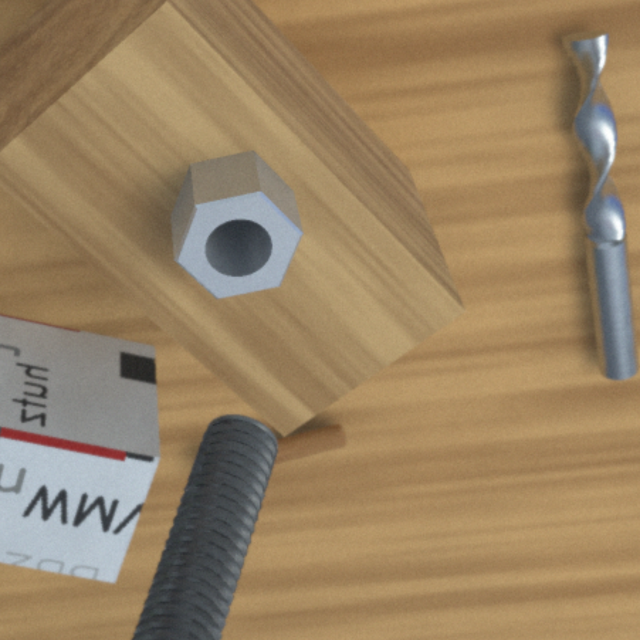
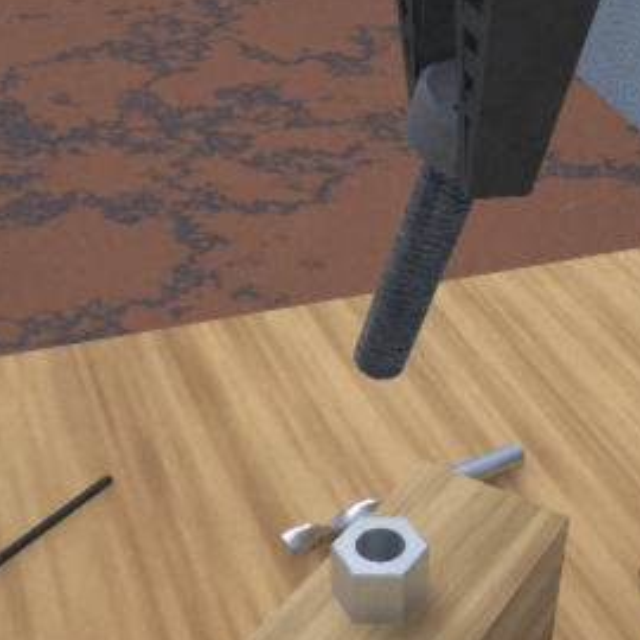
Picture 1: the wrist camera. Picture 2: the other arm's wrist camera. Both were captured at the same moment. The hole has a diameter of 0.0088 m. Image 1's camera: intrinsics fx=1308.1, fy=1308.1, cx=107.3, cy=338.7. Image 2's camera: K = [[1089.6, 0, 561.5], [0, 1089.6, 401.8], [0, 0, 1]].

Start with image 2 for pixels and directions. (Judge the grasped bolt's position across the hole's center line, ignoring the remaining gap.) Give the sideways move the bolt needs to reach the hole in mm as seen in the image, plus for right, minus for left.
+0.7 mm

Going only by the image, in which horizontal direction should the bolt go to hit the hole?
Rightward

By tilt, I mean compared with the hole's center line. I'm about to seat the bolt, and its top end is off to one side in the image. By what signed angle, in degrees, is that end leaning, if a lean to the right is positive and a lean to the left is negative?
14°

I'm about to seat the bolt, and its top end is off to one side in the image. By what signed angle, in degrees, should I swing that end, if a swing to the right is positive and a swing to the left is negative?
-14°

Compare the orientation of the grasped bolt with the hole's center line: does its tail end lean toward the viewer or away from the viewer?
toward

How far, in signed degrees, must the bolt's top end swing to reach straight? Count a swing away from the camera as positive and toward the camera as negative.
+15°

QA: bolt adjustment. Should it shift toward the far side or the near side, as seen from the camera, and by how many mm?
Far side, 3.2 mm

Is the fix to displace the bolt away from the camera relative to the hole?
Yes
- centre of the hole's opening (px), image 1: (238, 248)
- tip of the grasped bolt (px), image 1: (242, 438)
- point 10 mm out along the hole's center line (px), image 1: (245, 290)
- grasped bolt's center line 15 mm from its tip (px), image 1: (205, 551)
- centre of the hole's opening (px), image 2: (380, 544)
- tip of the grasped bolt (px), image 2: (378, 361)
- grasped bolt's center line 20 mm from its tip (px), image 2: (414, 269)
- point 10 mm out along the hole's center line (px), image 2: (380, 501)
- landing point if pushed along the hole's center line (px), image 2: (376, 557)
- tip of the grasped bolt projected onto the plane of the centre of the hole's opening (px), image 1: (216, 239)
